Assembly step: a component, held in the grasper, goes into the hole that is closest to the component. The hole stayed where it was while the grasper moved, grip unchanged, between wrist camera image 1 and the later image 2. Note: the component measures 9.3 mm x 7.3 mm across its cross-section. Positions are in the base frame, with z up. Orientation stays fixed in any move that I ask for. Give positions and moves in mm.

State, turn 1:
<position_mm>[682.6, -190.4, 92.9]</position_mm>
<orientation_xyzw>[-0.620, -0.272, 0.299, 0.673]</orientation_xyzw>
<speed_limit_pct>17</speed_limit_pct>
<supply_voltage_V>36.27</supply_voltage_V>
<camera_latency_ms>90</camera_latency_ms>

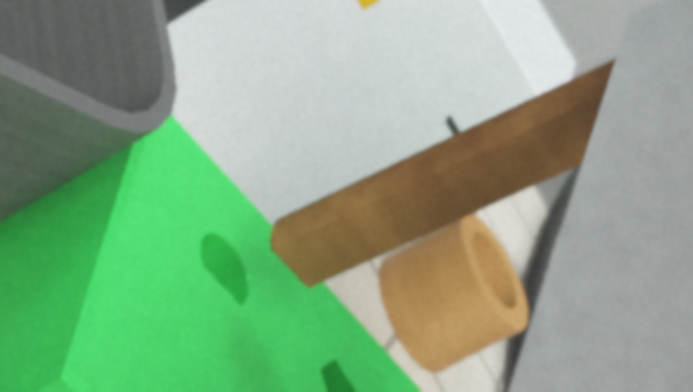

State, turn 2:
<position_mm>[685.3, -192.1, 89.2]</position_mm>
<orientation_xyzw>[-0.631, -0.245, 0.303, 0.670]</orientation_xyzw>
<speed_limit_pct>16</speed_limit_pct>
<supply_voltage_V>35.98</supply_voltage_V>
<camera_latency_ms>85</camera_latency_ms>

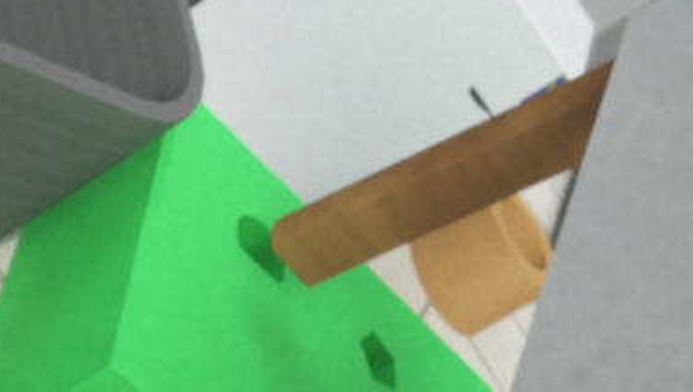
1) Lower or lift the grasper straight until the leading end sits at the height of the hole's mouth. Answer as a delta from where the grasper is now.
[0.0, 0.0, -7.3]
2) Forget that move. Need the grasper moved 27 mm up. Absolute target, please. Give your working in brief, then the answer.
Now at [685.3, -192.1, 89.2]
Move by [0.0, 0.0, 27.0]
x: 685.3 + 0.0 = 685.3
y: -192.1 + 0.0 = -192.1
z: 89.2 + 27.0 = 116.2
Answer: [685.3, -192.1, 116.2]
